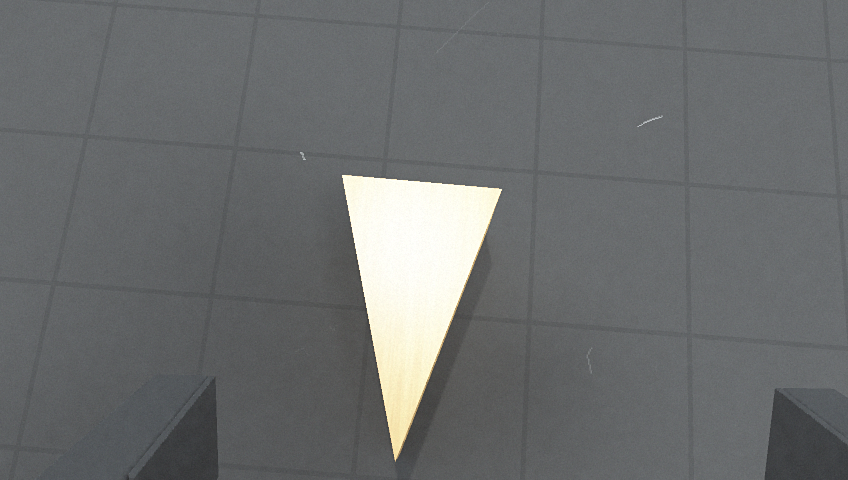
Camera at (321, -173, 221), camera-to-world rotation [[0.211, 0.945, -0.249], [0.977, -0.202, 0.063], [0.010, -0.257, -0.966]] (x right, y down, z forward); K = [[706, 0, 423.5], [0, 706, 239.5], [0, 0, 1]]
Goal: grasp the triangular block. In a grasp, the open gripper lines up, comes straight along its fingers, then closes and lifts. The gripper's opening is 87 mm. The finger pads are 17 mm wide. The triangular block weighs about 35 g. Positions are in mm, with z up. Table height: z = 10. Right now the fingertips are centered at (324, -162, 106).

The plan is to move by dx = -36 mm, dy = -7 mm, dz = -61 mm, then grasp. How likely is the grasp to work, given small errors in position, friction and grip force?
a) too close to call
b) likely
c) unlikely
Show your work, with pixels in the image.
Open fingertips: (237, 289) and (581, 296)
Their height above the table: 35 mm
Way in: clear.
The fingers overlap it by 11 mm from their tips.
Width at the pads: 28 mm
Once gripped, the pads press on it about 15° from head-on.
Weight: about 35 g
Center of mass: (413, 285)
The pads can hold that.
Answer: b
